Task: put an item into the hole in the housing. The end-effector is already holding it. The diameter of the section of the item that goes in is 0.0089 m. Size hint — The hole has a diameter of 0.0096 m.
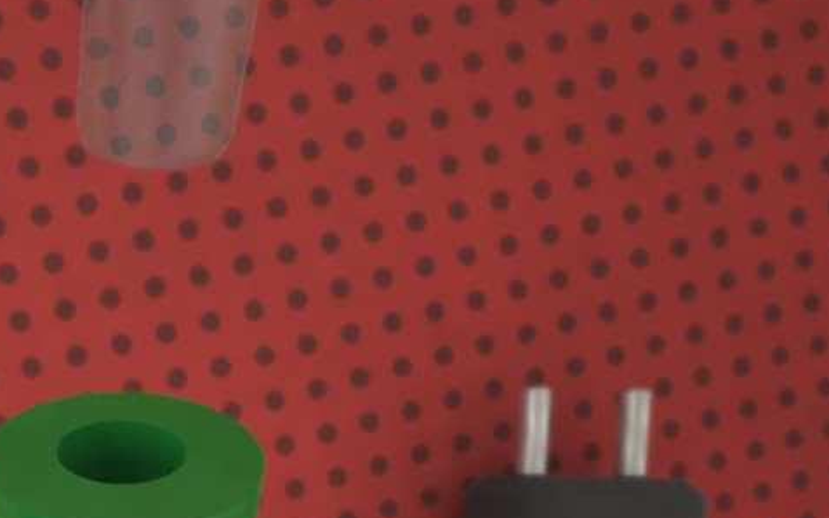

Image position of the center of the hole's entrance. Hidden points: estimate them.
[120, 450]
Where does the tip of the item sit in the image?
[152, 145]
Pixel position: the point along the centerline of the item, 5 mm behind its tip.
[164, 45]
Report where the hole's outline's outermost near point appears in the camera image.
[119, 484]
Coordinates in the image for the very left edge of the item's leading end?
[84, 141]
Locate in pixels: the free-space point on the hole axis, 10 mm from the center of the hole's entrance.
[124, 319]
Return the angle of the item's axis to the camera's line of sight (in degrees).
74°
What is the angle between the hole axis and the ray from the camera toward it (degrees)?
61°
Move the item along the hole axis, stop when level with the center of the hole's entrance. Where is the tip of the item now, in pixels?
[139, 452]
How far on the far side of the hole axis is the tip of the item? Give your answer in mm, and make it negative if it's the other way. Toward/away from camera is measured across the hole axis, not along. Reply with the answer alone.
-0.3
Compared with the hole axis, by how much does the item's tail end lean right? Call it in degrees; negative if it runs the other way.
+5
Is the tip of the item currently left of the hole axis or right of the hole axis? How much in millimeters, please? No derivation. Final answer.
right, 1.4 mm
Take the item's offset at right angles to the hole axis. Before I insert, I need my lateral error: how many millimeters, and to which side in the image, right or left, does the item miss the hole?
1.4 mm, right
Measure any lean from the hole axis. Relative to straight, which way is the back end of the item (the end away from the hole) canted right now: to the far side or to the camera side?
Camera side
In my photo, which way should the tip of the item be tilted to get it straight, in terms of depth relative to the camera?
Toward the camera
